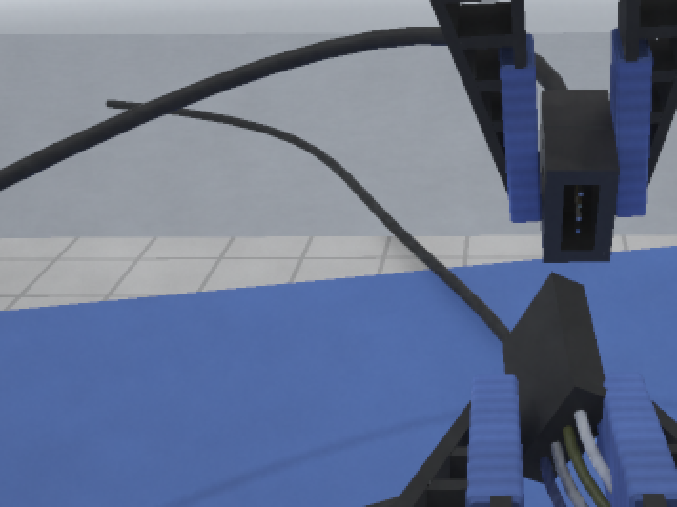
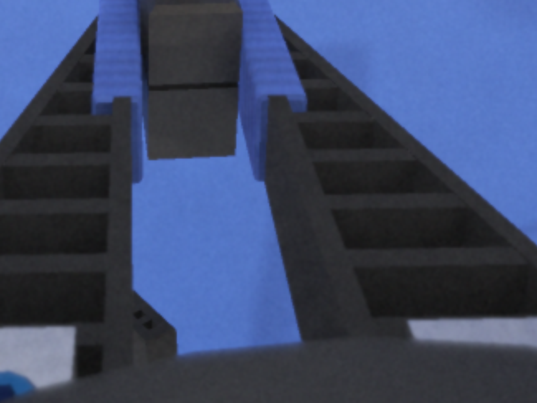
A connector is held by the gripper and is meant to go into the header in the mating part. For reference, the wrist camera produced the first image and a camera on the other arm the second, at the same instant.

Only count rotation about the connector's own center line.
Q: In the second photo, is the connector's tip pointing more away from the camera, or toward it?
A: toward
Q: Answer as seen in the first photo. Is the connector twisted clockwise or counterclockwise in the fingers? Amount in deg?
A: clockwise, 29°
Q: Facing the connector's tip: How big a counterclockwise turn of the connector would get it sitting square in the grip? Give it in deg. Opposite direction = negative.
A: -29
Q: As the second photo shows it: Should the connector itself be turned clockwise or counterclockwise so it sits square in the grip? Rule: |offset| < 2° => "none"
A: clockwise
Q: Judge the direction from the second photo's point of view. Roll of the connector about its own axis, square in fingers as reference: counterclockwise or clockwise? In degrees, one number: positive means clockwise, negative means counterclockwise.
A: -29
